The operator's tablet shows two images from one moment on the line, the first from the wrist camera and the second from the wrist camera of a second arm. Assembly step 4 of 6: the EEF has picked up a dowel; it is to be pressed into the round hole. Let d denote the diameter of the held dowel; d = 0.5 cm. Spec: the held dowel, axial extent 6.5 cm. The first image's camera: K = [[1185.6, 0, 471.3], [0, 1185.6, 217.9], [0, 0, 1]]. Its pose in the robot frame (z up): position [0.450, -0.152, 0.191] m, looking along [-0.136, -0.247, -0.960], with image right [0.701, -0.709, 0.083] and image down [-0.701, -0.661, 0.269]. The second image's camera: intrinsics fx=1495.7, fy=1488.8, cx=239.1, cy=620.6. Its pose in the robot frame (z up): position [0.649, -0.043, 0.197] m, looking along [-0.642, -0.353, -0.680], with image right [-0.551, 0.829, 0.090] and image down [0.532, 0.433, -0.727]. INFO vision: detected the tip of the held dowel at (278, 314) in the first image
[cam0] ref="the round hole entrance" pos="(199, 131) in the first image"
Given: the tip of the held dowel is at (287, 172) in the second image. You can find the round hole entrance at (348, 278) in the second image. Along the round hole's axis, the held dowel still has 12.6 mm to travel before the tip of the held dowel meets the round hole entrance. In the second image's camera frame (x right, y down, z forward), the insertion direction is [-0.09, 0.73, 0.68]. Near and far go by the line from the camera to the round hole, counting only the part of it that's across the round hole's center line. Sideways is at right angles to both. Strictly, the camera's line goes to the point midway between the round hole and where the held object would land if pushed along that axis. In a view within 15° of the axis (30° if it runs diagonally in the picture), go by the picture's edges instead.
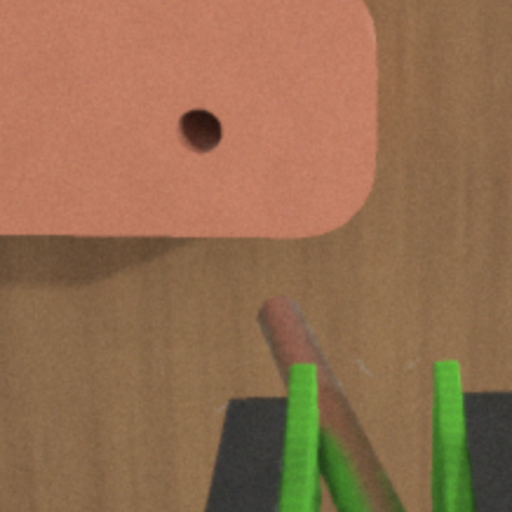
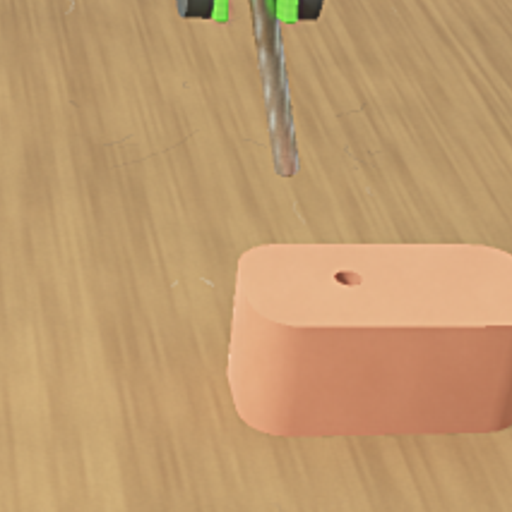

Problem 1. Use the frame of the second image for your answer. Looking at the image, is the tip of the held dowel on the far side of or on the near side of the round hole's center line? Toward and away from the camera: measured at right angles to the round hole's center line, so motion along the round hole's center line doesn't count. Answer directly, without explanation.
far side

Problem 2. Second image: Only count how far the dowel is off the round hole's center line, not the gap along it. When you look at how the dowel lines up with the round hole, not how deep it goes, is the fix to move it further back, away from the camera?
No

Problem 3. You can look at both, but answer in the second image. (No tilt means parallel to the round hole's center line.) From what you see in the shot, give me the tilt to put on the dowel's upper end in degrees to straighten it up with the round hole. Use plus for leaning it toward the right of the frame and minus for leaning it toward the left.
14°

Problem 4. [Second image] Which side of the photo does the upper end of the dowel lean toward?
The left.
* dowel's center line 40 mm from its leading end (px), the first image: (360, 489)
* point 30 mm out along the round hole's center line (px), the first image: (156, 193)
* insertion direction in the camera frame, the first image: [-0.08, -0.27, 0.96]
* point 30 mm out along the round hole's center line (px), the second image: (371, 131)
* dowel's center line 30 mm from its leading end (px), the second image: (265, 21)
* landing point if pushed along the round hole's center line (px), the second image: (280, 230)
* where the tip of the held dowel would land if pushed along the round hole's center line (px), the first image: (285, 278)

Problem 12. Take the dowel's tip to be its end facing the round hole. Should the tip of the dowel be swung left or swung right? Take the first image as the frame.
It should be swung right.

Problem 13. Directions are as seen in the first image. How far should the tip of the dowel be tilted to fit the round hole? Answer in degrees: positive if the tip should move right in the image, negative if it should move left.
+14°
